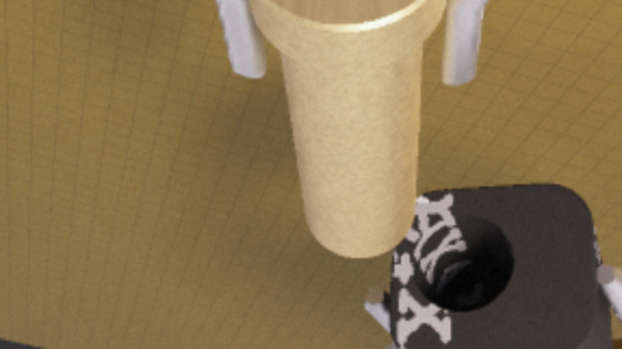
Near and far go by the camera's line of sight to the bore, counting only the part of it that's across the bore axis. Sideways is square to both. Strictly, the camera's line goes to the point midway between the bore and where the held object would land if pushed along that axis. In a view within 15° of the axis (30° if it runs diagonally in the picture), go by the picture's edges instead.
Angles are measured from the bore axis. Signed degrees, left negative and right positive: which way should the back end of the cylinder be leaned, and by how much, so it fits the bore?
-11°
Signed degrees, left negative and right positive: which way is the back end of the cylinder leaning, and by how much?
+11°
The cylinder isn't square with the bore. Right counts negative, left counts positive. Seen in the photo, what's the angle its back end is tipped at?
-11°
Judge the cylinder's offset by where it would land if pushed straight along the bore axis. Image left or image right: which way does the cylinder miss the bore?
Image left
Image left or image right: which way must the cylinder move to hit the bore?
Image right
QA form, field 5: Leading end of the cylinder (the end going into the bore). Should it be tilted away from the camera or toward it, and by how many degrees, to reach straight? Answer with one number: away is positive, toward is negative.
-8°
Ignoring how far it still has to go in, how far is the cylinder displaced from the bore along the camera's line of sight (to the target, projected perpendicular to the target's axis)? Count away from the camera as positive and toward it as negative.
+6 mm
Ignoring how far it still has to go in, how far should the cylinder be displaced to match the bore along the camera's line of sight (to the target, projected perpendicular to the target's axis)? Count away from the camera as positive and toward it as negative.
-6 mm
